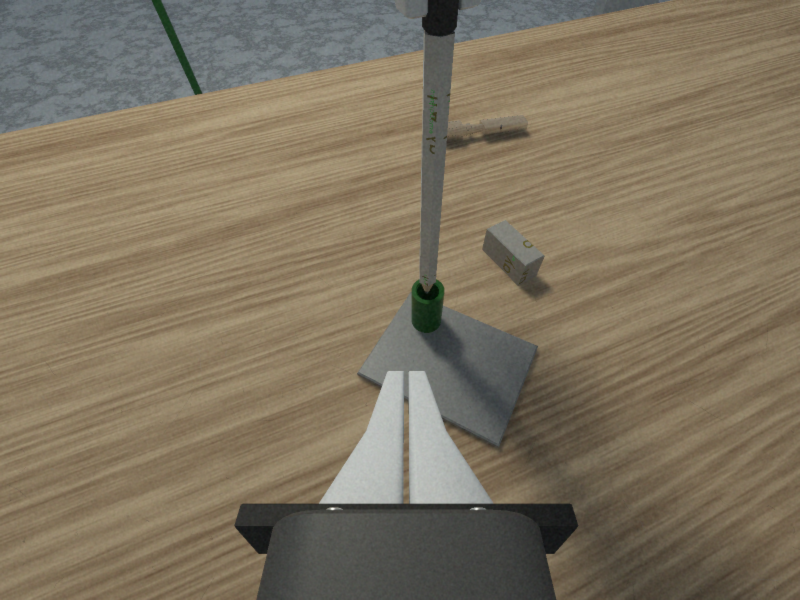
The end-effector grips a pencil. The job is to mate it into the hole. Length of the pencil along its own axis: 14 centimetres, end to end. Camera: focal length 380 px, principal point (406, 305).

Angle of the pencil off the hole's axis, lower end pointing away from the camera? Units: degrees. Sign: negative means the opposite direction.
-0.4
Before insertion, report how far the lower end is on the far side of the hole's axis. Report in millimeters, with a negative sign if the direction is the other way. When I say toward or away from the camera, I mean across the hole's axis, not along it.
-2.8
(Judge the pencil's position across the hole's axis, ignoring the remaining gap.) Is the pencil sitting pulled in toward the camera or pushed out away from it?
Pulled in toward the camera, 2.8 mm.
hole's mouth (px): (428, 290)
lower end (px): (426, 293)
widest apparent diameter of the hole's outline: 22 px
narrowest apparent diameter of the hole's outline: 18 px
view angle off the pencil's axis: 36.6 degrees
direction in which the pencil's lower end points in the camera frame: [0.02, 0.57, 0.82]
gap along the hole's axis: 1.2 mm
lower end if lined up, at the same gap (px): (428, 288)
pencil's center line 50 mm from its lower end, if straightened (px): (430, 227)
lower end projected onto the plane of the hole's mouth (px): (426, 294)
